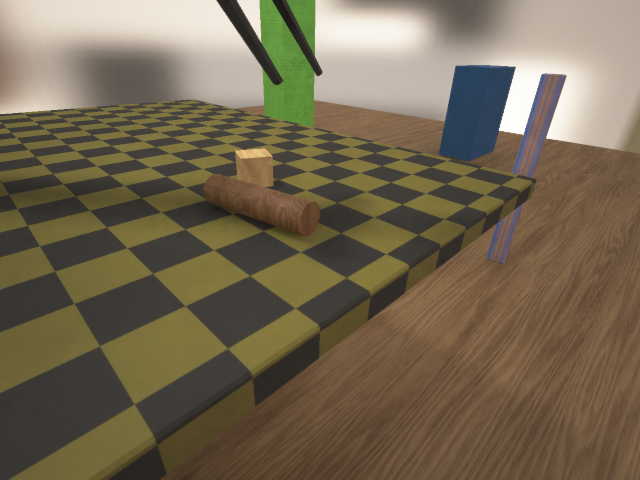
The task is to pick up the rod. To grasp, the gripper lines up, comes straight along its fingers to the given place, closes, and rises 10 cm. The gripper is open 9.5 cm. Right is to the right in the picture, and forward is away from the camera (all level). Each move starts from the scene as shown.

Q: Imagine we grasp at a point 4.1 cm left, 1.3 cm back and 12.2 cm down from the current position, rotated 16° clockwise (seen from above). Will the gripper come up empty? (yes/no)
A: no

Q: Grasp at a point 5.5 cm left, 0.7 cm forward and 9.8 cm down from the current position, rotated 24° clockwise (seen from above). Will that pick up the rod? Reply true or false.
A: false

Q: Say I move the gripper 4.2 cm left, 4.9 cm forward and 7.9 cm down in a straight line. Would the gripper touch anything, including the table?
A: No

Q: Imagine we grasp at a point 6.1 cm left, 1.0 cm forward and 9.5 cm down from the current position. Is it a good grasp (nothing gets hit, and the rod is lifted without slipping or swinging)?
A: No

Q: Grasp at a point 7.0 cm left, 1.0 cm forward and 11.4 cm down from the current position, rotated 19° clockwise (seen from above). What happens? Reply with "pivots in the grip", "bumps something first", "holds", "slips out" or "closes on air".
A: holds

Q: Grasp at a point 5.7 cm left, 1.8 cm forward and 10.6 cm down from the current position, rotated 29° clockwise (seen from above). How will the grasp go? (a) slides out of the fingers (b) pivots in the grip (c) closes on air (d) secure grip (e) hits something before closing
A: d

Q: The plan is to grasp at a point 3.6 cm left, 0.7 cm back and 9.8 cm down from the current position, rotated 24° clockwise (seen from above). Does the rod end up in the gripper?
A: No.

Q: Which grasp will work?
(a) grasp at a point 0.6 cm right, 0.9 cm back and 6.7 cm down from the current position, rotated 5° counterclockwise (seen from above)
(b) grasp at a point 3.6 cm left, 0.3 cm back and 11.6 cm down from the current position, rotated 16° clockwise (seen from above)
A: (b)

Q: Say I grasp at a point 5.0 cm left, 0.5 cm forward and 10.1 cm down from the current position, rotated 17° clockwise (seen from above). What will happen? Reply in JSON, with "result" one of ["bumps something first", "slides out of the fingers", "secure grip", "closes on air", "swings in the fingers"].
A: {"result": "slides out of the fingers"}

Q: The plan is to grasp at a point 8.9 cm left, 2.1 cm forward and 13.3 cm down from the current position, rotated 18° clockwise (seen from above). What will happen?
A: A finger hits the wooden cube on the way in.

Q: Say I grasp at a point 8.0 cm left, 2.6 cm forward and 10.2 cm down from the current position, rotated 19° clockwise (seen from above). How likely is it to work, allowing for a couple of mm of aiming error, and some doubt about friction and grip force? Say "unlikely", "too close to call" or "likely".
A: too close to call
